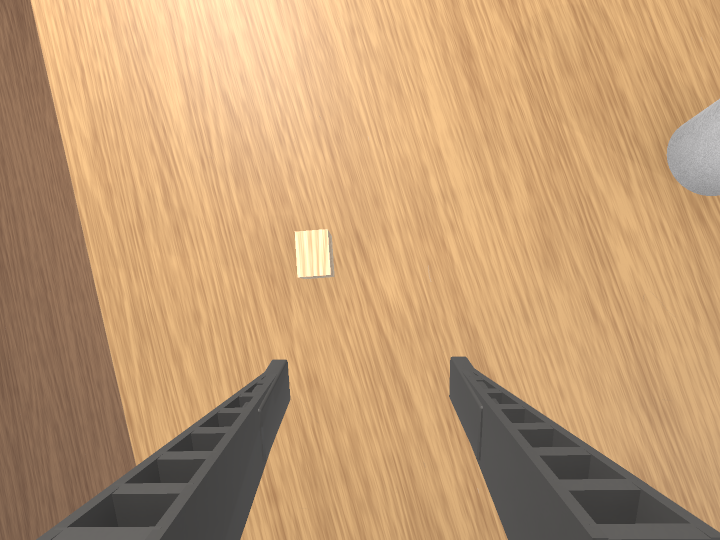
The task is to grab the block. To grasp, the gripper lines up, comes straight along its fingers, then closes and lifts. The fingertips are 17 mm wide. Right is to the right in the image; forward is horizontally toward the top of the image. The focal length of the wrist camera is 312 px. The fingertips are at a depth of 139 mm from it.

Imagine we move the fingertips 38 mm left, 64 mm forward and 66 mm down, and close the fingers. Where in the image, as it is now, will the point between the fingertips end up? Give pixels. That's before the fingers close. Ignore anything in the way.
[311, 253]

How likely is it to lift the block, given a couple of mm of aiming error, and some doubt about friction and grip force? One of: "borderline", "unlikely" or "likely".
unlikely

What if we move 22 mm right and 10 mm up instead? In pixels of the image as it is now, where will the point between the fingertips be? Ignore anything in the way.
[422, 385]

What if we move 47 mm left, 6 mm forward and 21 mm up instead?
[247, 376]
